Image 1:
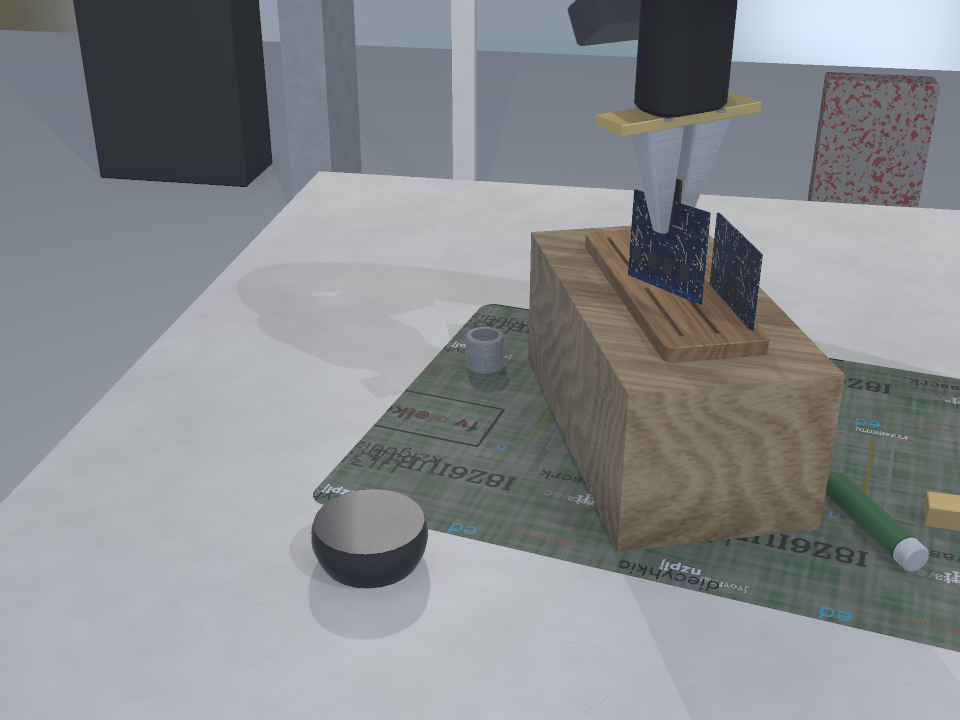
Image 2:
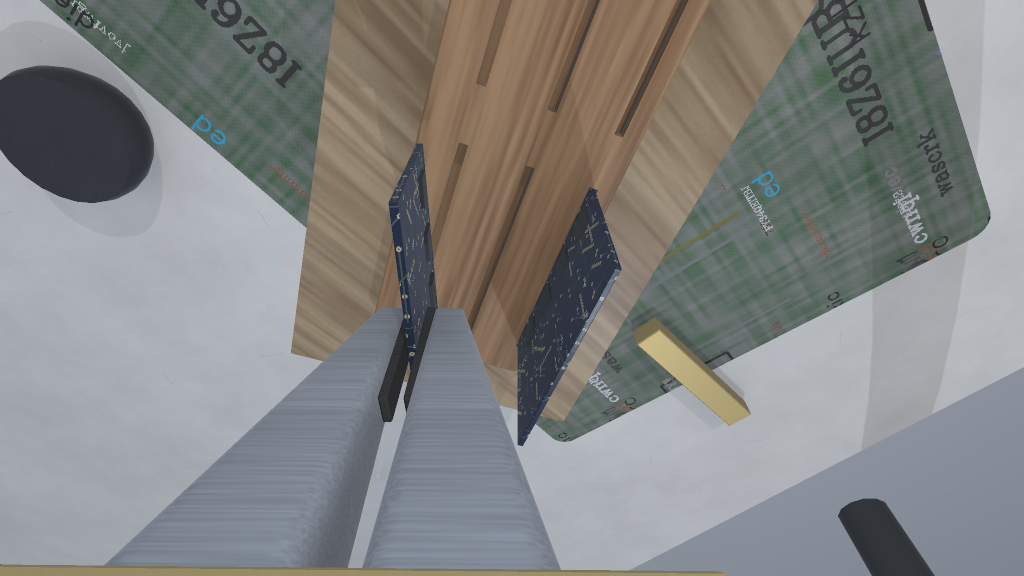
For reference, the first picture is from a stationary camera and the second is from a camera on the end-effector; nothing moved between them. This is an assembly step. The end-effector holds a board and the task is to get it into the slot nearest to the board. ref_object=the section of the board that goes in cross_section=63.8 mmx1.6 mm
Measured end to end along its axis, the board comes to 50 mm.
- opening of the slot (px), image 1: (663, 310)
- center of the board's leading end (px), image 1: (663, 289)
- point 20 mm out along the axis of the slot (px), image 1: (665, 278)
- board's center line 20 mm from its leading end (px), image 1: (666, 254)
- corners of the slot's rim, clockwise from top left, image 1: (643, 287), (647, 287), (684, 335), (679, 336)
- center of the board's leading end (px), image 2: (430, 254)
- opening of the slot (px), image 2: (435, 240)
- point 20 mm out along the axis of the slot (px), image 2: (424, 274)
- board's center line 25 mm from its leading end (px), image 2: (423, 296)
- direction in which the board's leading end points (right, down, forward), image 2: [-0.08, -0.47, 0.88]
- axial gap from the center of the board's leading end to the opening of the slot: 12.4 mm
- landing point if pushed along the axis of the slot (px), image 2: (436, 235)
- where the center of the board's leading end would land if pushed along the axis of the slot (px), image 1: (661, 309)

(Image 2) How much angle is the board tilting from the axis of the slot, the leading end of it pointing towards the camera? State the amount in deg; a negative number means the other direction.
-7

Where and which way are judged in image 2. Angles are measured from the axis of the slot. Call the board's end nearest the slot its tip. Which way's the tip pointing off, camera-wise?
Away from the camera.

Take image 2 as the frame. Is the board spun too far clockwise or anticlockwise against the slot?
anticlockwise

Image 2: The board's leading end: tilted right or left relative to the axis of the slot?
left

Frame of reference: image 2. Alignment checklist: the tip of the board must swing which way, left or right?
right

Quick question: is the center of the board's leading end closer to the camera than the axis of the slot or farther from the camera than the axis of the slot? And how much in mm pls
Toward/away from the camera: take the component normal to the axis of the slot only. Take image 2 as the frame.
1.9 mm closer

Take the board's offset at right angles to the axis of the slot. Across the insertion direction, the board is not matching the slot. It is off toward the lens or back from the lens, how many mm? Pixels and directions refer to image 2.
Toward the lens, 1.9 mm.
